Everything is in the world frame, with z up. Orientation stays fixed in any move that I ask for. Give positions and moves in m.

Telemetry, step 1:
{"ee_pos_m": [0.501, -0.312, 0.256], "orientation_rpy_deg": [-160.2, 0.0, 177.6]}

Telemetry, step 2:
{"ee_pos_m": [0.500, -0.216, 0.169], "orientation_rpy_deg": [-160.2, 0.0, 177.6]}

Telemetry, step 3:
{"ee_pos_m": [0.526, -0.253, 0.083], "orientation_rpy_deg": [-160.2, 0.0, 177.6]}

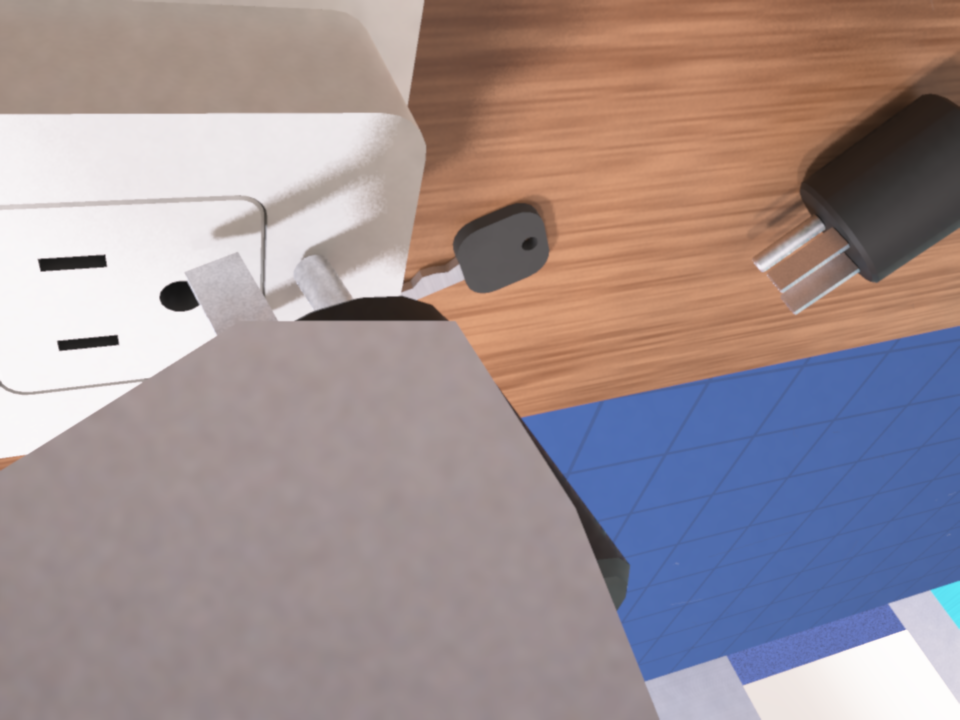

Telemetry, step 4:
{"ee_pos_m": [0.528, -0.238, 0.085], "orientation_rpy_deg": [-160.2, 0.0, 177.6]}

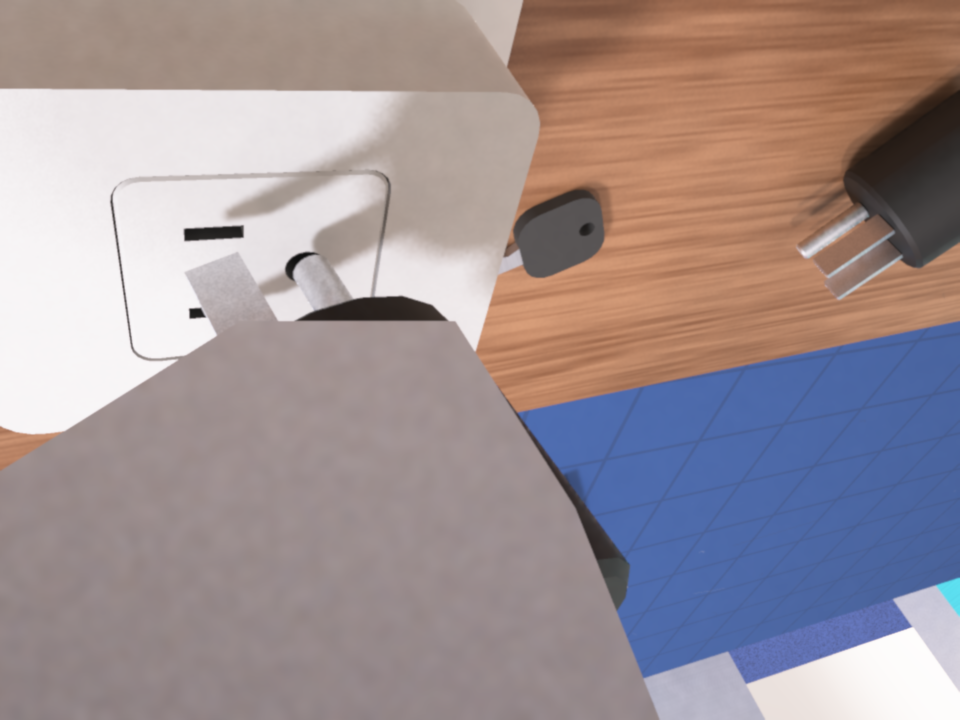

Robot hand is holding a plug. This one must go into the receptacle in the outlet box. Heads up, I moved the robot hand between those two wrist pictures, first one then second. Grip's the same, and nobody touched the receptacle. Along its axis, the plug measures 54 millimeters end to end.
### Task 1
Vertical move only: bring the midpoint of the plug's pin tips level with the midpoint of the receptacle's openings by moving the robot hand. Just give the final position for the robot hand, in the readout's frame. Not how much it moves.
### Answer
[0.528, -0.238, 0.081]

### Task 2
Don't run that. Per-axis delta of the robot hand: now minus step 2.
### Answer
[0.028, -0.022, -0.084]
